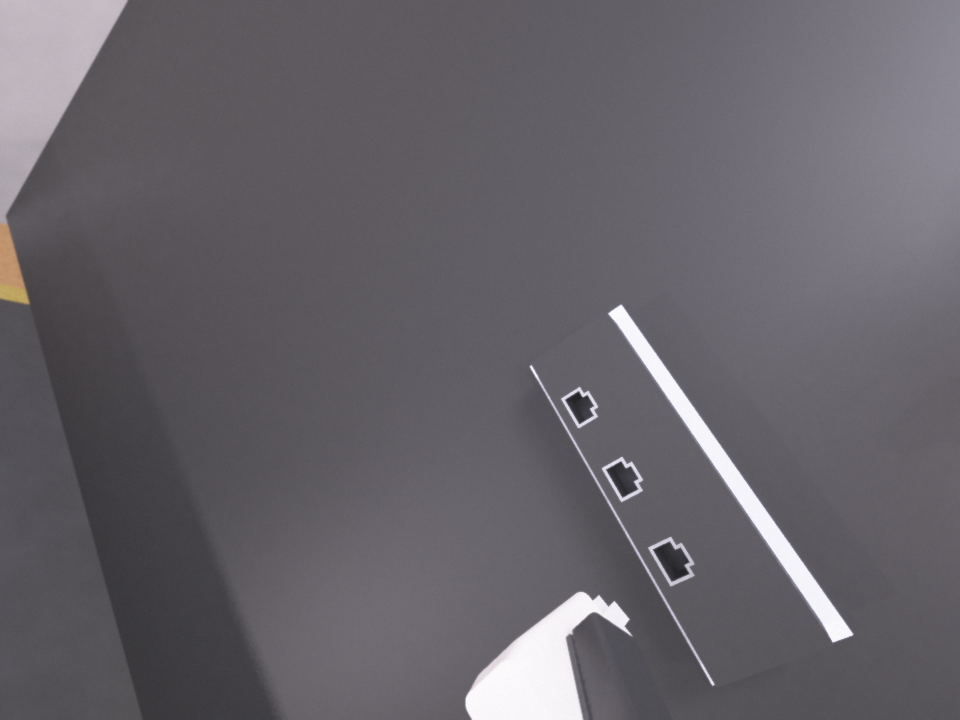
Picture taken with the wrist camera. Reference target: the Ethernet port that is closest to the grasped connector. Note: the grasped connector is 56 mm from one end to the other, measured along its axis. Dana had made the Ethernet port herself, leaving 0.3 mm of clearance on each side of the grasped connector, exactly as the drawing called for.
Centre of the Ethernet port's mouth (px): (670, 561)
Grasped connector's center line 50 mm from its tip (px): (531, 711)
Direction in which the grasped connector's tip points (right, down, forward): [0.48, 0.19, 0.86]
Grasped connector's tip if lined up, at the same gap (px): (642, 617)
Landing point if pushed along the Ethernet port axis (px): (646, 566)
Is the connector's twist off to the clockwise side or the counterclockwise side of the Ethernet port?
counterclockwise
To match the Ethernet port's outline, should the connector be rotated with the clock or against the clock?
with
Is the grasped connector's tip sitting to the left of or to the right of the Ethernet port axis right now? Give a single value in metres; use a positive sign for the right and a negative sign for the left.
-0.009
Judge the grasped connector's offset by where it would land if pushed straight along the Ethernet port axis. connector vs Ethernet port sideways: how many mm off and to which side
9 mm, left
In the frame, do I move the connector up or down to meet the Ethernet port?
up
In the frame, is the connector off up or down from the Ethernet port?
down
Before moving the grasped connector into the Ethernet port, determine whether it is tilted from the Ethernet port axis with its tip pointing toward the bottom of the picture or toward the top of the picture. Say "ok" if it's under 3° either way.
ok
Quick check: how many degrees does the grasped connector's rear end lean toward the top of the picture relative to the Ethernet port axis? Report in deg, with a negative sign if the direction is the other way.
2
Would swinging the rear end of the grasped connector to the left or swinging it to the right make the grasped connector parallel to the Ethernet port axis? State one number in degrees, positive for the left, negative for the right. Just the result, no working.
-1
